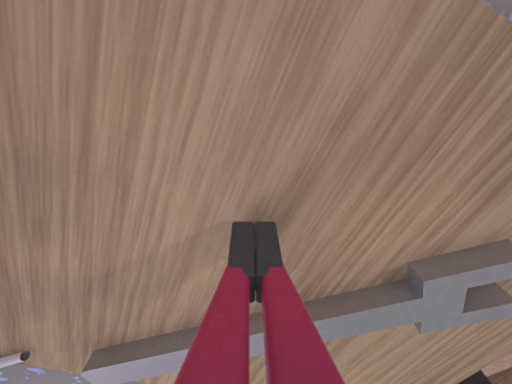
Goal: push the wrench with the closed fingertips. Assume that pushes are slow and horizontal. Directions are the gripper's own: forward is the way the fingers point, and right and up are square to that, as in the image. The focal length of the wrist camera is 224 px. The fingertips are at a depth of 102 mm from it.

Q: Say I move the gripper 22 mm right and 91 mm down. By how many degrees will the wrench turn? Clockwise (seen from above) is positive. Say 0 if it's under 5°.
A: -15

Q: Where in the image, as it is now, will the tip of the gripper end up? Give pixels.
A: [285, 345]

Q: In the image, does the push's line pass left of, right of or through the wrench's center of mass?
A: Left of it
